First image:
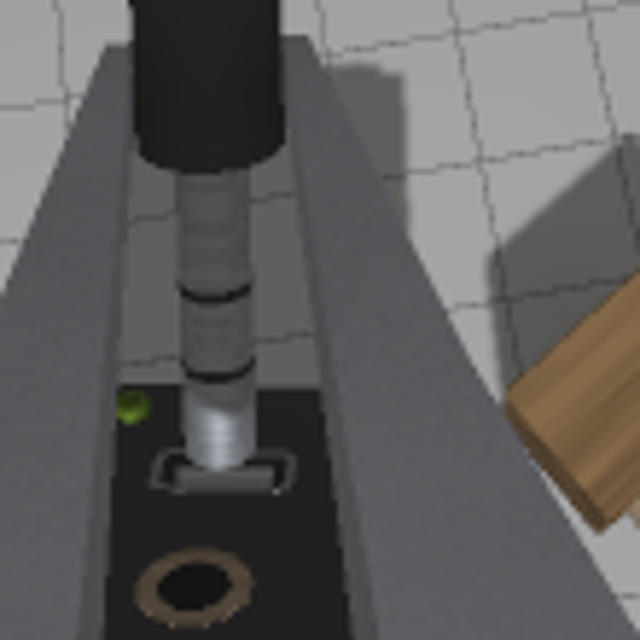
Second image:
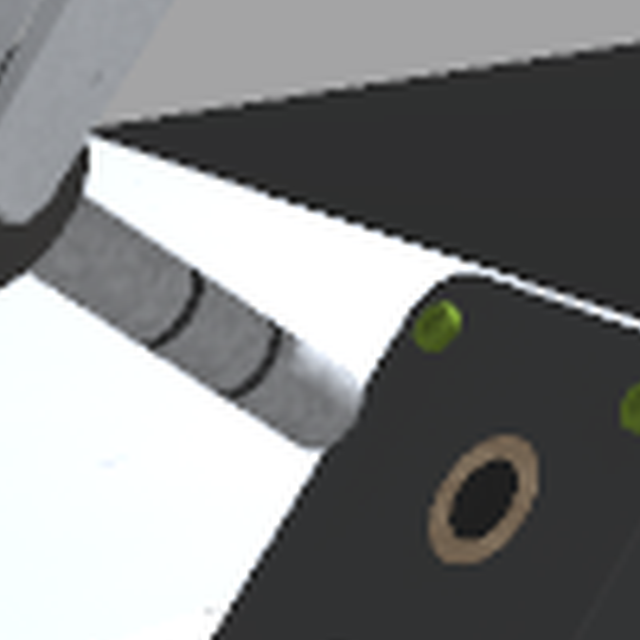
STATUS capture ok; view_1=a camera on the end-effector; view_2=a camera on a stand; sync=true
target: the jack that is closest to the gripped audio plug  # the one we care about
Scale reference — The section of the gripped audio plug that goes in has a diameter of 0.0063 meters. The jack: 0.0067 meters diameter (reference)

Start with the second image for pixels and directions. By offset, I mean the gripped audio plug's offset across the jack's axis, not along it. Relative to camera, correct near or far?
Near
